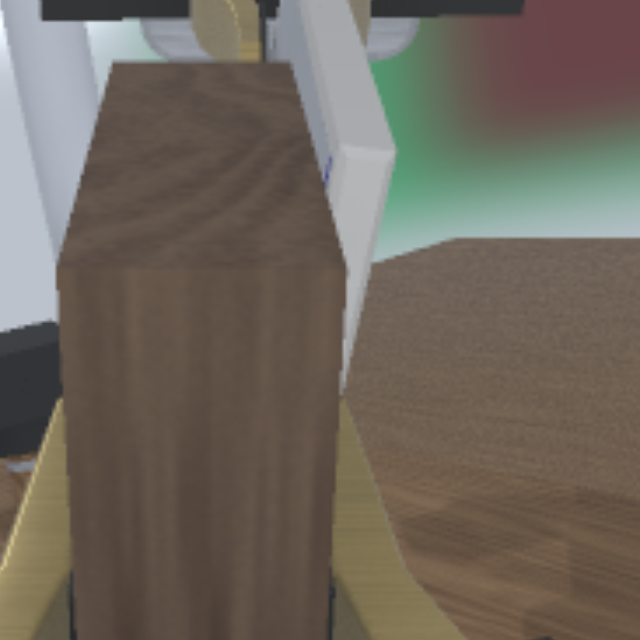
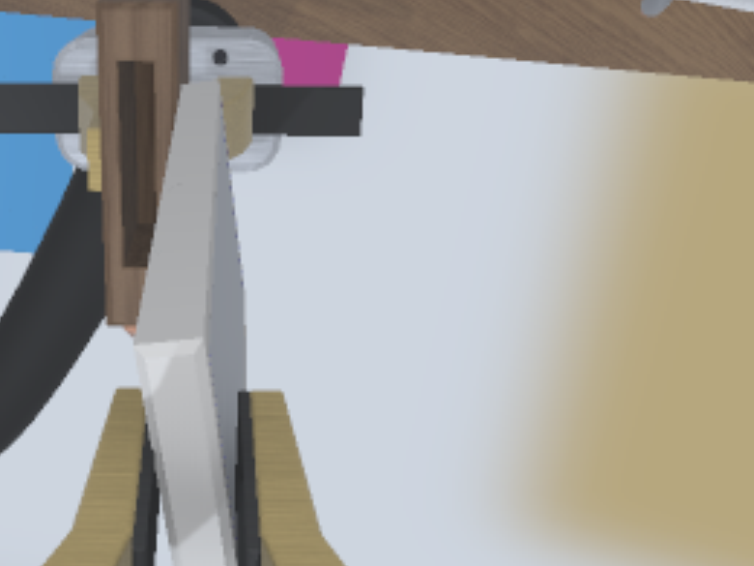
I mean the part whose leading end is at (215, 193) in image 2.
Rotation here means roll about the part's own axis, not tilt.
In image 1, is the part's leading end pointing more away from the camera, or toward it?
toward
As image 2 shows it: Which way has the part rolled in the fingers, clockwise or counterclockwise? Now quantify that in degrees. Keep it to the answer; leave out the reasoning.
counterclockwise, 8°
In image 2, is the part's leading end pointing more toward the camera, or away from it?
away
